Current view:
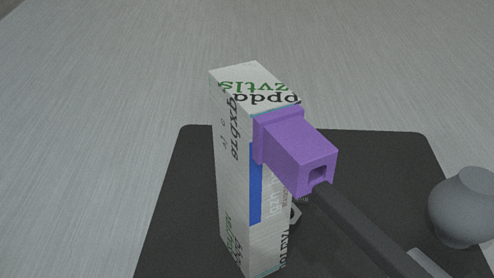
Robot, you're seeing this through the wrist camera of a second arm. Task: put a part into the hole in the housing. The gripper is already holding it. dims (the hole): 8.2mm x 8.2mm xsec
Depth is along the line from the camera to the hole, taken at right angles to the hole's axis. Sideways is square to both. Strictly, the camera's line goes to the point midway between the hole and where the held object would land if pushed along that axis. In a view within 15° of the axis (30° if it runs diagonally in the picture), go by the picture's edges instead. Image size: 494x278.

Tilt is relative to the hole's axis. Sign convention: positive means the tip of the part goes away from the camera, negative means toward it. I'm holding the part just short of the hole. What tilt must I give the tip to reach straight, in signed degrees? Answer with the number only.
2

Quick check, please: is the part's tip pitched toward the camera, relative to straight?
Yes

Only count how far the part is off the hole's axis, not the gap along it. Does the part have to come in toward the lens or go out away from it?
in

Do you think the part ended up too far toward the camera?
No

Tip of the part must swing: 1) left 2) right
2

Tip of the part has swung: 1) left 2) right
1

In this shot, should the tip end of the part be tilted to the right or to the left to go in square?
It should be tilted to the right.
